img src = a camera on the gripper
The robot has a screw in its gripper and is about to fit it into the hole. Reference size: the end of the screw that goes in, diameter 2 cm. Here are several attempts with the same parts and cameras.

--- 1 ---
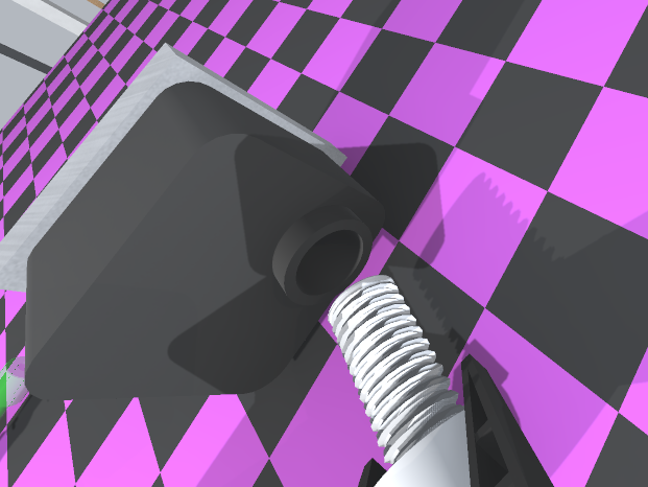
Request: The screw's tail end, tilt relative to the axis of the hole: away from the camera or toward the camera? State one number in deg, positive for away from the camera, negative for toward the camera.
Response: 5

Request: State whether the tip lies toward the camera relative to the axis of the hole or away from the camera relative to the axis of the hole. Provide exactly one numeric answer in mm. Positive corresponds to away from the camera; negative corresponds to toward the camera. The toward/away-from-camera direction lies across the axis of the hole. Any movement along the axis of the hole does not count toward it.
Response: 6

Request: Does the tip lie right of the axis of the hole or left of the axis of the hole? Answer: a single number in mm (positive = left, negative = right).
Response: 0

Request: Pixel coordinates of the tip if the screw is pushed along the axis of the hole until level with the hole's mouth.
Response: (339, 271)

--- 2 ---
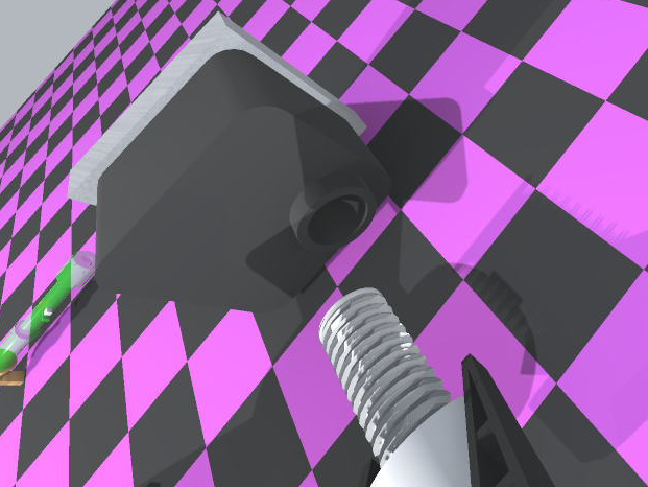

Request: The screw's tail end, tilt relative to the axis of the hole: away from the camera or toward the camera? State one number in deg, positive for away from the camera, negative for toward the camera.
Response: -5

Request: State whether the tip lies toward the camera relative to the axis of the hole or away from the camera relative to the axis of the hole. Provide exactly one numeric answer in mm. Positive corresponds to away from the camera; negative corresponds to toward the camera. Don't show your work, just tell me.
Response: 2

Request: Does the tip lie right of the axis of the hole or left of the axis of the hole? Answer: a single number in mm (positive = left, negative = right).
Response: 9

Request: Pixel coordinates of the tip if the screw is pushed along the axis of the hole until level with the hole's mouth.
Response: (314, 238)

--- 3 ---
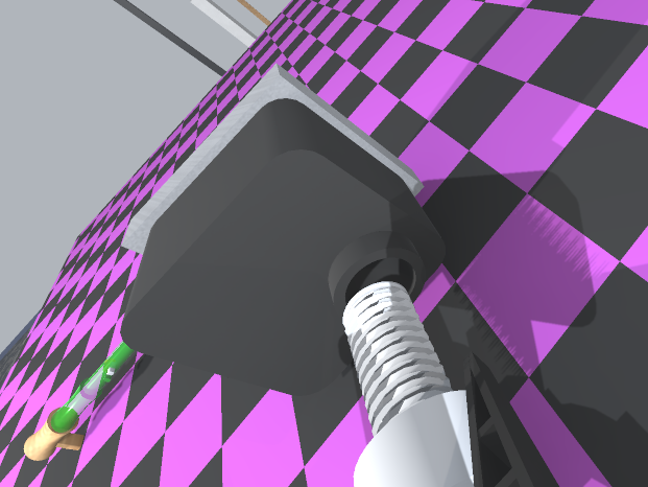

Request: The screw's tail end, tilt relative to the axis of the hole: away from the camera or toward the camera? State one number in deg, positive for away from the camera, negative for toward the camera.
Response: 0

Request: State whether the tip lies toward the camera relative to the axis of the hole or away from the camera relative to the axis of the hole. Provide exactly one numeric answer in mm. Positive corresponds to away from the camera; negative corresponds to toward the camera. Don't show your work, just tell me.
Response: 4

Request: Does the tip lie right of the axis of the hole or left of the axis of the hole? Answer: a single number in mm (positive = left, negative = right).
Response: 3

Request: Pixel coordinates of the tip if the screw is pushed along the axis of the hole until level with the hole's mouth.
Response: (374, 302)

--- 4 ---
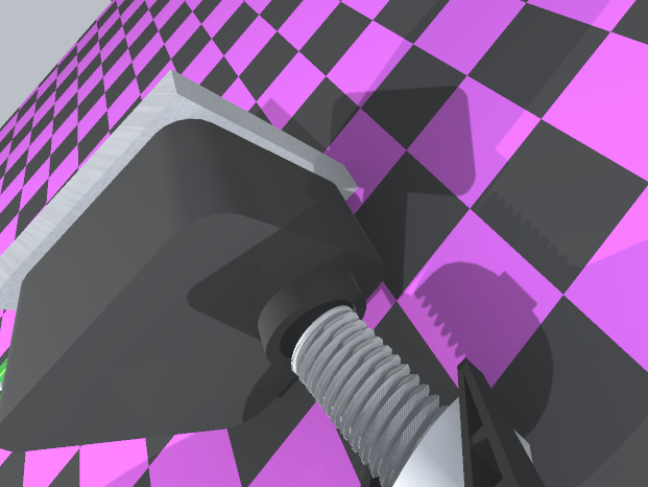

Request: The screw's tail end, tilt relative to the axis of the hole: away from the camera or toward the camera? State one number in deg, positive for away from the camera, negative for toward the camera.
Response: -2

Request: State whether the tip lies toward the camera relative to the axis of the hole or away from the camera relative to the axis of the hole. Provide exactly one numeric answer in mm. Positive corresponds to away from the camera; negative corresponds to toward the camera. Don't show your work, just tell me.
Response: 0

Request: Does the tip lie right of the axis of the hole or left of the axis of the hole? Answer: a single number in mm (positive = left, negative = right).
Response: 0

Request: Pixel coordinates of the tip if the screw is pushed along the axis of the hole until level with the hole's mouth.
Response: (319, 329)

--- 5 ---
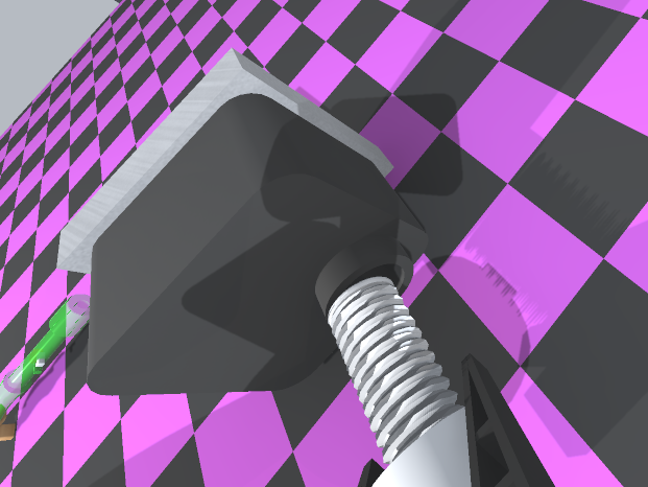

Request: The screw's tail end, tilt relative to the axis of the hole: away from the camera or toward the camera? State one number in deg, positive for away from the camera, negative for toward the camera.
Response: 0

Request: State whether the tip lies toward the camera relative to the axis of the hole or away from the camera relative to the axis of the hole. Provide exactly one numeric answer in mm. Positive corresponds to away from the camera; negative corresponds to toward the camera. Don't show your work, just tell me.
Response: -3

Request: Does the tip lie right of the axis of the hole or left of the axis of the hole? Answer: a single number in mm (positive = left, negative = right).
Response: 4

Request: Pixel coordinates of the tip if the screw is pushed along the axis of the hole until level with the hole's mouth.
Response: (358, 294)

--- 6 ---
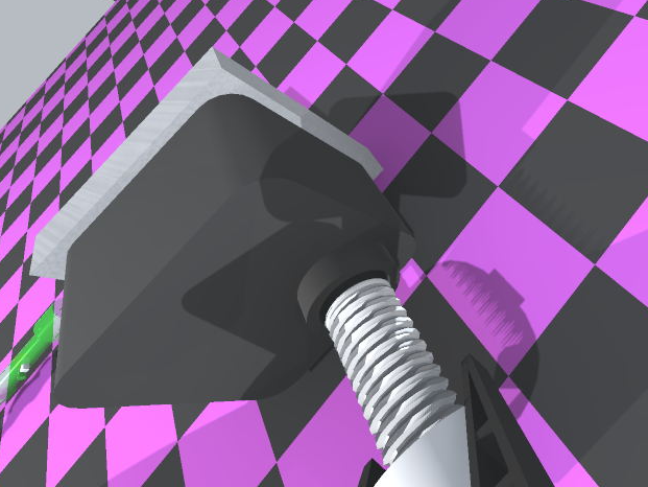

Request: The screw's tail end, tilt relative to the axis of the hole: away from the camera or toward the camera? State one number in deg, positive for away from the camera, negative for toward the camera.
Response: 0

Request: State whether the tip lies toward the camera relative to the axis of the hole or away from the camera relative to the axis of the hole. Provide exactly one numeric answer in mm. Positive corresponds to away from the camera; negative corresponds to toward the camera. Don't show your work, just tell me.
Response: 0

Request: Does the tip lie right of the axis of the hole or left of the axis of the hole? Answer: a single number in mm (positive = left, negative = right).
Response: 0

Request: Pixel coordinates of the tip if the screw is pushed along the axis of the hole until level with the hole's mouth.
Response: (356, 298)

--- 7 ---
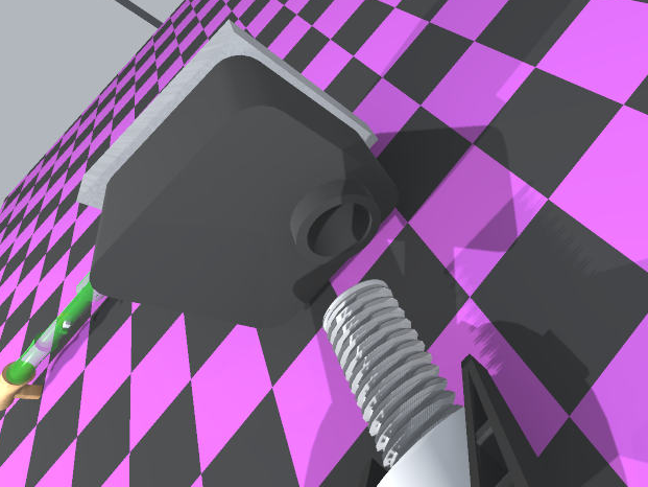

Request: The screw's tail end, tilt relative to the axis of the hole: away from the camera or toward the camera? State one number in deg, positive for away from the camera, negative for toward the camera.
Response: 6

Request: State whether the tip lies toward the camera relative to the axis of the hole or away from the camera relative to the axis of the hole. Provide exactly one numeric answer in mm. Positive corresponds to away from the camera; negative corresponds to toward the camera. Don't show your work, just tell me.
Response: 3

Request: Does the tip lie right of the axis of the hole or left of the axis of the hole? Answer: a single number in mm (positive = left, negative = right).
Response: 5

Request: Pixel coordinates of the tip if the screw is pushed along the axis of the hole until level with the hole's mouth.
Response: (329, 242)
